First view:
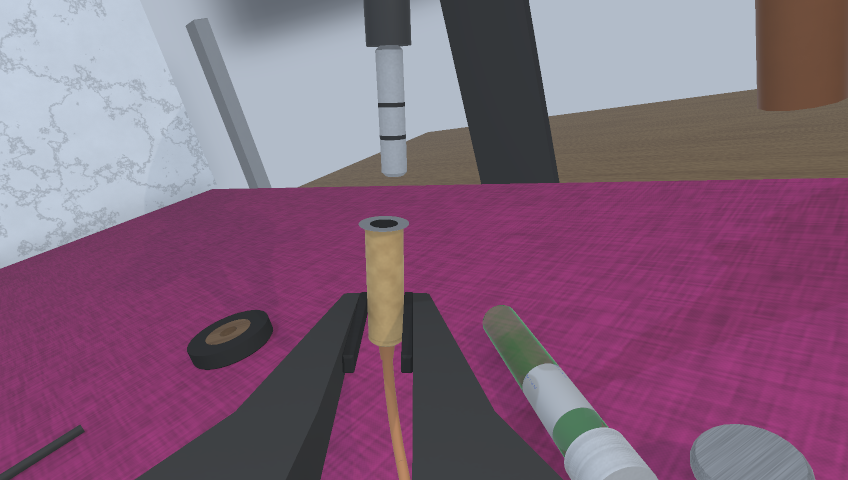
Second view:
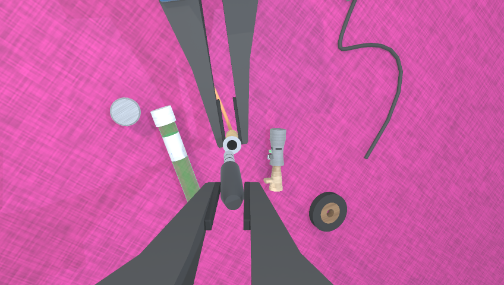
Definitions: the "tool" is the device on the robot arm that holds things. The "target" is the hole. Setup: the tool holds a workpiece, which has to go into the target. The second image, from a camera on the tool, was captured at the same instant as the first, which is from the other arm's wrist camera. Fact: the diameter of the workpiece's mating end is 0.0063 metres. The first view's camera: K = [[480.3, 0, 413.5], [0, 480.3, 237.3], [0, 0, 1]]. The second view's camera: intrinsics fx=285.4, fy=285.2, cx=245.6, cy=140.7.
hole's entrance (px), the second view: (232, 145)
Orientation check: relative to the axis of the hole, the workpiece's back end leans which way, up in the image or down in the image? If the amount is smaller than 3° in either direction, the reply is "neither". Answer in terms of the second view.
neither
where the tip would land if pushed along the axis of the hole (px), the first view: (395, 219)
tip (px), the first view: (394, 175)
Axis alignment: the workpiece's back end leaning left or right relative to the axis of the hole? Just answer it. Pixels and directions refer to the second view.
right
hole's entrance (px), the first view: (384, 223)
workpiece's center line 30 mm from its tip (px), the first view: (388, 45)
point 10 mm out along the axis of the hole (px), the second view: (232, 148)
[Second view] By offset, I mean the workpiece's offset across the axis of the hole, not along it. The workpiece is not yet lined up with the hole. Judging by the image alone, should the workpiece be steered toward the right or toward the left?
Toward the right
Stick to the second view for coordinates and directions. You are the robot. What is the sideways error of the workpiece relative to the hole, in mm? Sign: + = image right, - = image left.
-2.2 mm
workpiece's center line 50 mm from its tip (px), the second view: (231, 183)
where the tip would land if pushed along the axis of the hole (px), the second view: (228, 150)
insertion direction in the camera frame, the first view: [0.00, 0.94, 0.34]
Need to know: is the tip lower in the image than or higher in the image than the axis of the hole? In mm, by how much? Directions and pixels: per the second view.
lower, 3.7 mm
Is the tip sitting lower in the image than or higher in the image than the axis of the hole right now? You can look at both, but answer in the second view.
lower
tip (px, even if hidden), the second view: (228, 154)
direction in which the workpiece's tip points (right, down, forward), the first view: [0.03, 0.95, 0.32]
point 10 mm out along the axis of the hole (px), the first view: (383, 184)
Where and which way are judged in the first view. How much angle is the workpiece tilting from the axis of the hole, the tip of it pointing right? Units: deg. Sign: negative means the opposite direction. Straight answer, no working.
2
